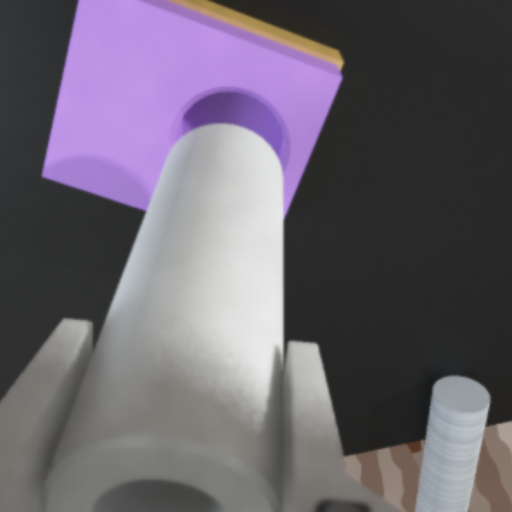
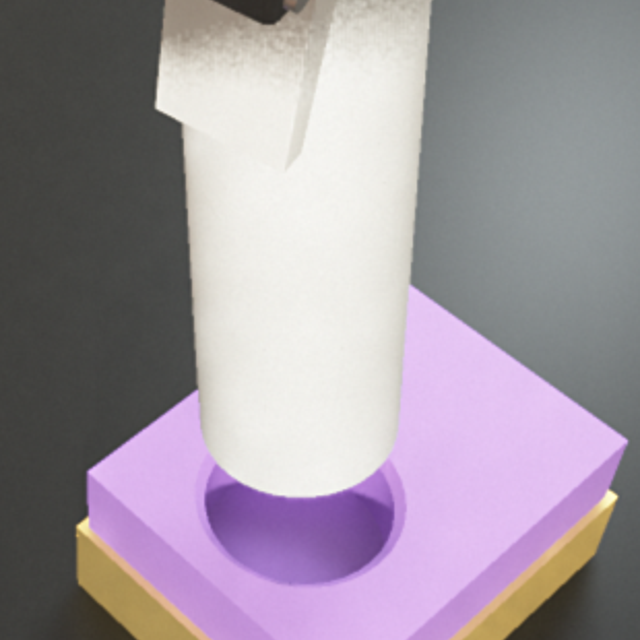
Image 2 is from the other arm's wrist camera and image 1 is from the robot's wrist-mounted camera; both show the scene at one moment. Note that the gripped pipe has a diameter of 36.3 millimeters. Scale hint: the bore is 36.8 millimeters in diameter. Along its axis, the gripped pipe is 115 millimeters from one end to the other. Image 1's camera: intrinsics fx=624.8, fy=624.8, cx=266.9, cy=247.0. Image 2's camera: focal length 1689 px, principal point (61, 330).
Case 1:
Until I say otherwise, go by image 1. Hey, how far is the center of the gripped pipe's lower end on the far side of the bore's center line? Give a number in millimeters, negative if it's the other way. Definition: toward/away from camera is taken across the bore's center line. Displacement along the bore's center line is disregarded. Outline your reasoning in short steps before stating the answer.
Image 1: tip at (223, 180), bore at (229, 147)
Image 2: tip at (298, 418), bore at (300, 497)
Let g be the gap along the axis, d the offset away from image 1's camera, and s the offset to the right in image 1
s ≈ 0.2 mm
In image 1 it looks 9.9 mm out along the axis: 0.32 g + 0.95 d = 9.9
In image 2 it looks 14.2 mm out along the axis: 0.58 g + 0.4 d - 0.71 s = 14.2
Solving: g = 22.8 mm, d = 2.7 mm
Final answer: 2.7
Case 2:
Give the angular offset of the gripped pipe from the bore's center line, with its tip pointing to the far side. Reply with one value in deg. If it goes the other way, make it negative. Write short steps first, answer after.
Tip at (223, 180)
50 mm back along its center line: (206, 274)
If it were straight, that would be at (206, 257)
The difference has a component of 16.7 px to the far side
At about 3.7 px/mm, that's 16.7 / 3.7 = 4.5 mm
Its back end leans asin(4.5 / 50) = 5° that way, so its tip points to the near side
Final answer: -5
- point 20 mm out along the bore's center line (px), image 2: (309, 435)
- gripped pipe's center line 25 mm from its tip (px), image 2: (299, 325)
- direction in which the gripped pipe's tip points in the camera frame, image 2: [0.10, 0.68, 0.73]
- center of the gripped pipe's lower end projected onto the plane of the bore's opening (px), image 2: (288, 490)
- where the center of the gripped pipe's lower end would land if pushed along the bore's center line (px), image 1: (228, 155)
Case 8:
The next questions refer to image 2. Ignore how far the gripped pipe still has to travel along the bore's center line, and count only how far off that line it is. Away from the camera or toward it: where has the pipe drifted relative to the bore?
Away from it
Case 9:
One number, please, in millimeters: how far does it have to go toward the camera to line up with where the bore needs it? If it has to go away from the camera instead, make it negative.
+1.1 mm
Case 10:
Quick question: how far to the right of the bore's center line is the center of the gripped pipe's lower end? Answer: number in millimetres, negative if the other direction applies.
-2.4
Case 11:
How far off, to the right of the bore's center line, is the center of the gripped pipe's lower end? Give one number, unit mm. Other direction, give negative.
-2.4
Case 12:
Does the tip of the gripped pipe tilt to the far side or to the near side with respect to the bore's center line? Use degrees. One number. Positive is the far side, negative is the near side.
-2
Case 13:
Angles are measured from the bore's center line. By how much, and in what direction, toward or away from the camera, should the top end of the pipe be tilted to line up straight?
2° toward the camera
